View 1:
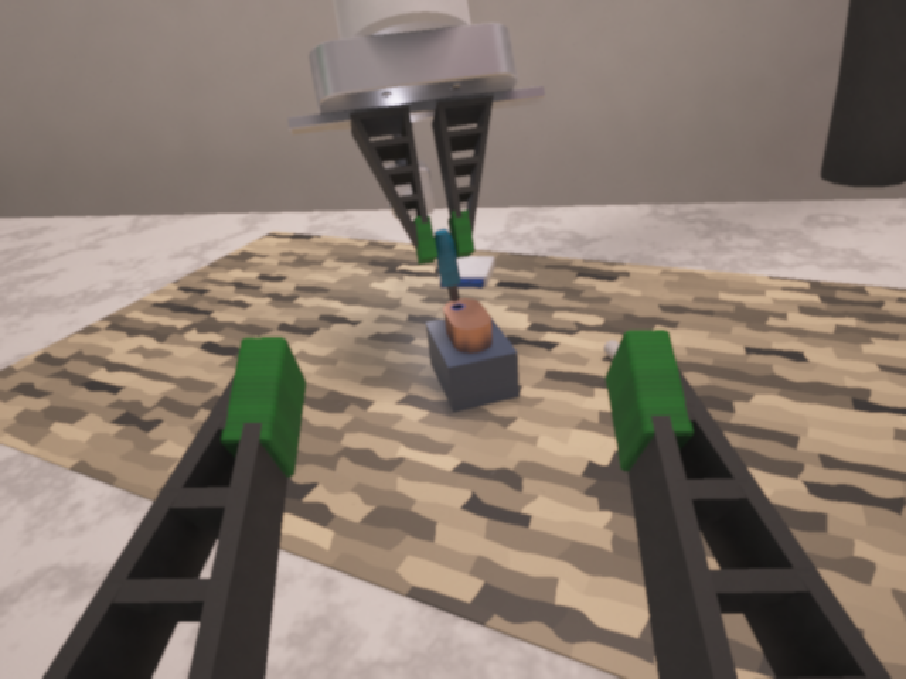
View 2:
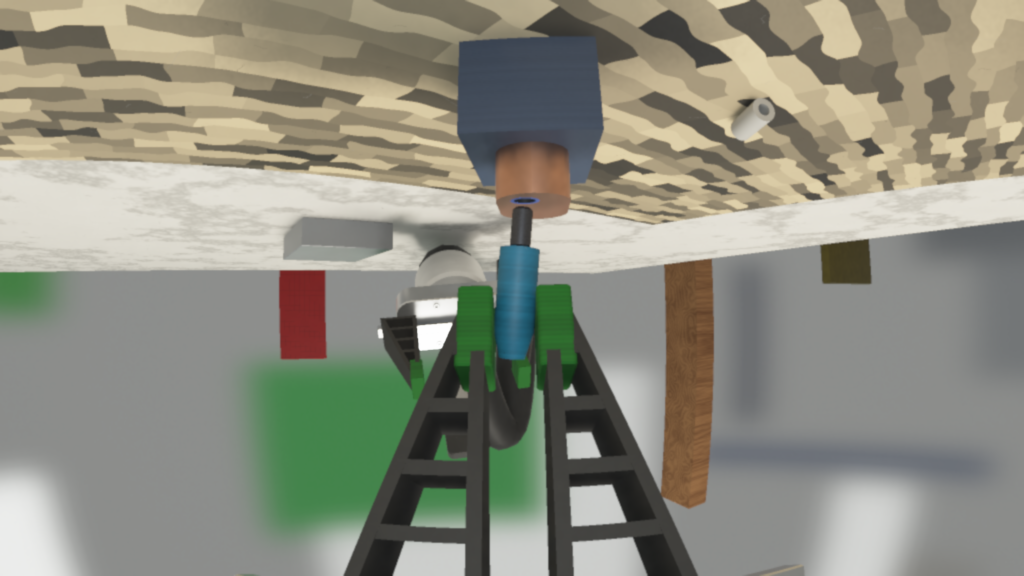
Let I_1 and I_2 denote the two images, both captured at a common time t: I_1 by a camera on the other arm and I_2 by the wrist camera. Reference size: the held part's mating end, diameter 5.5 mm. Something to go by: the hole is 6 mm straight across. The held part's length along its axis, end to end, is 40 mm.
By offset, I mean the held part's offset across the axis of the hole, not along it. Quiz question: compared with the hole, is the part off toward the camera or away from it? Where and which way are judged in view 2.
Toward it
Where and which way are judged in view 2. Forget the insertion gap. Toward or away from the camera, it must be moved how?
Away from the camera
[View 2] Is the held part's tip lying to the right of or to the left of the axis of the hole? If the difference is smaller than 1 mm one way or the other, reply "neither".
neither
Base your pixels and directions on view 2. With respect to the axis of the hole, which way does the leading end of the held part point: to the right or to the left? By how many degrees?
5.4° right
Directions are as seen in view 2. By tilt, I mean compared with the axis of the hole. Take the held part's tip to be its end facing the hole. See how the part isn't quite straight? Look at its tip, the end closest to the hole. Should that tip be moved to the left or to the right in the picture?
Left
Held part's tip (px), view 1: (455, 300)
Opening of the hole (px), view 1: (457, 306)
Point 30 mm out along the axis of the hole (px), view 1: (452, 254)
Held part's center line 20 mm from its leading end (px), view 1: (448, 266)
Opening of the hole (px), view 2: (524, 200)
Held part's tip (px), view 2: (523, 207)
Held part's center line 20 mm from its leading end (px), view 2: (517, 282)
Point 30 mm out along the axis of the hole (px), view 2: (527, 311)
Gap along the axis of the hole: 2.6 mm
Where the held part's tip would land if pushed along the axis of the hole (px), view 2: (522, 198)
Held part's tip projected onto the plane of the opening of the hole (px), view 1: (455, 304)
